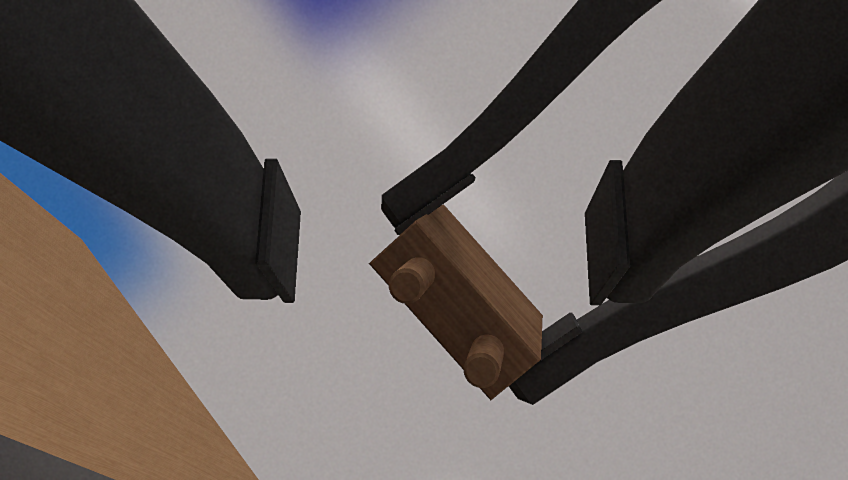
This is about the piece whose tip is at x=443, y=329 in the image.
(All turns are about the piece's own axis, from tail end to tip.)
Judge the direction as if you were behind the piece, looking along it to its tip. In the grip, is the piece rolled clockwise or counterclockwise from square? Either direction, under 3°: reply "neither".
Clockwise

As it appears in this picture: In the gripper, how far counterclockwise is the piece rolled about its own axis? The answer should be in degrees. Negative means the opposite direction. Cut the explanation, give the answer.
6
